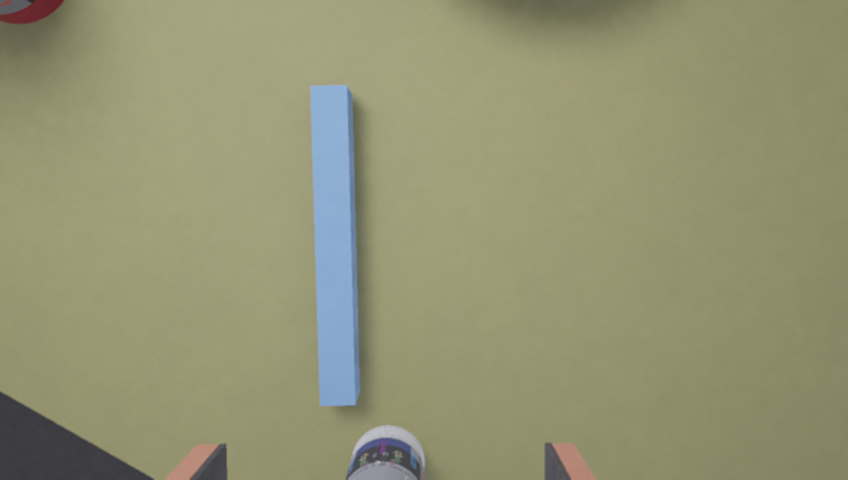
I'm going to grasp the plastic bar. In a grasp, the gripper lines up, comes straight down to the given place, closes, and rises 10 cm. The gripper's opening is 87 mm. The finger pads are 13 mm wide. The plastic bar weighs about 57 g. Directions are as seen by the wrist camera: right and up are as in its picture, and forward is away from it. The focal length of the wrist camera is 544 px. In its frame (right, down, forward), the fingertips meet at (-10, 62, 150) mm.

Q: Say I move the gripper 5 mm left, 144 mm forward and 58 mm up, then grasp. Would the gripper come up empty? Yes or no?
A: No
